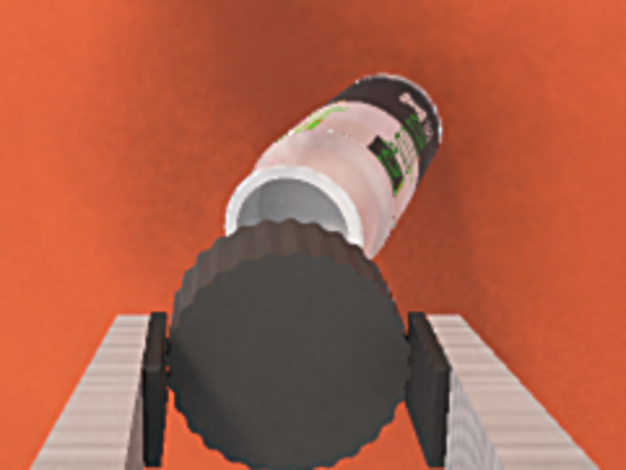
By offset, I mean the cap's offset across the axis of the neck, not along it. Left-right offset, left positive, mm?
-11.6 mm

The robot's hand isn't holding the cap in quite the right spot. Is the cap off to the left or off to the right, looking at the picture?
It's off to the right.

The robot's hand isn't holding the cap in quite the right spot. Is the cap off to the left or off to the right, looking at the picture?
It's off to the right.

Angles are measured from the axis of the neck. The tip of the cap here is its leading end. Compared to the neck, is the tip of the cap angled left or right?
Left.

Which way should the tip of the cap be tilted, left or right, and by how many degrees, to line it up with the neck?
Right, 21 degrees

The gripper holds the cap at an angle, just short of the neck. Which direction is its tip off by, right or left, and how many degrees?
Left, 21 degrees

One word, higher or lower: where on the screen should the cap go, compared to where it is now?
lower

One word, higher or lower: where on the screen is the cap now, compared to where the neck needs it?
higher

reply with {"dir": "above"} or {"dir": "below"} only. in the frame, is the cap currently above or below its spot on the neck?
{"dir": "above"}
